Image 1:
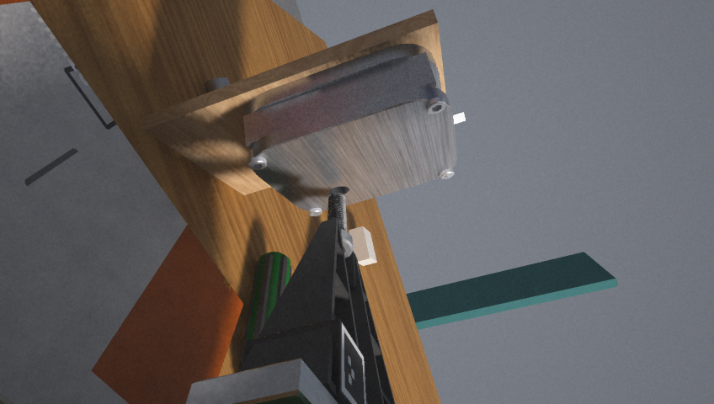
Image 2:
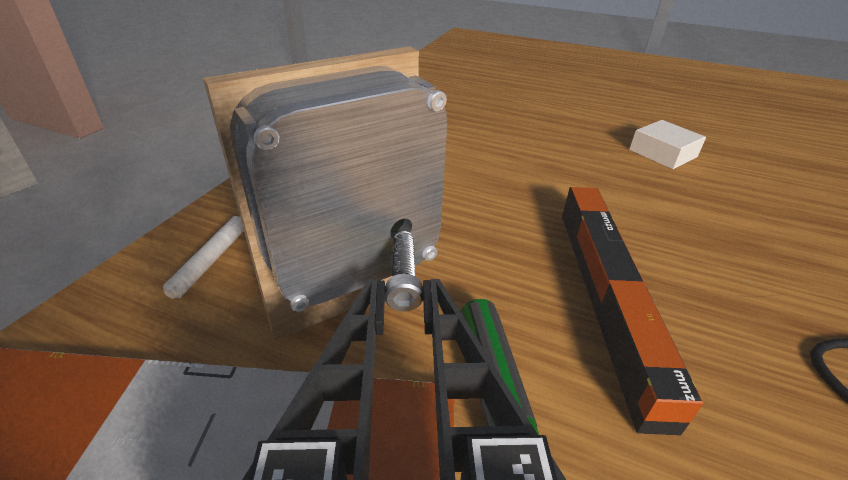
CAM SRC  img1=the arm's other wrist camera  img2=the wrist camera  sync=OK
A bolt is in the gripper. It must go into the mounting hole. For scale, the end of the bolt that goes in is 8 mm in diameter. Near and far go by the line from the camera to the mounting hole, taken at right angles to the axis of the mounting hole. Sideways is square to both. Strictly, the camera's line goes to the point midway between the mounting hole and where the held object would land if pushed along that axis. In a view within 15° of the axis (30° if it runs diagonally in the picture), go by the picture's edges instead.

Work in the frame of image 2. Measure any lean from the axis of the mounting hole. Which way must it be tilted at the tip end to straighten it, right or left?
left
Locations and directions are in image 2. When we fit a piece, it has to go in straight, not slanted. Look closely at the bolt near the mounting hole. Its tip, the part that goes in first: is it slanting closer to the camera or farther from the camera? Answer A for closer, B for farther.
B
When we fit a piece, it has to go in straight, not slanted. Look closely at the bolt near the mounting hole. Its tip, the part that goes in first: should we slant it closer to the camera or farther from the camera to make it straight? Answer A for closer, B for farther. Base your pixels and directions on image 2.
A
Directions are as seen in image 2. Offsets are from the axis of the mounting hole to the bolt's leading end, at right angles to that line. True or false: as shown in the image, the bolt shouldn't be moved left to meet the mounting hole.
True
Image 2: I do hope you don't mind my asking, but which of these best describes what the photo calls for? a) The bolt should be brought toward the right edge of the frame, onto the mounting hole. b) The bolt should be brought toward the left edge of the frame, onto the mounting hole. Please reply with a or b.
a
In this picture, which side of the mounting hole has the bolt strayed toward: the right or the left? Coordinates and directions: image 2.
It has strayed toward the left.
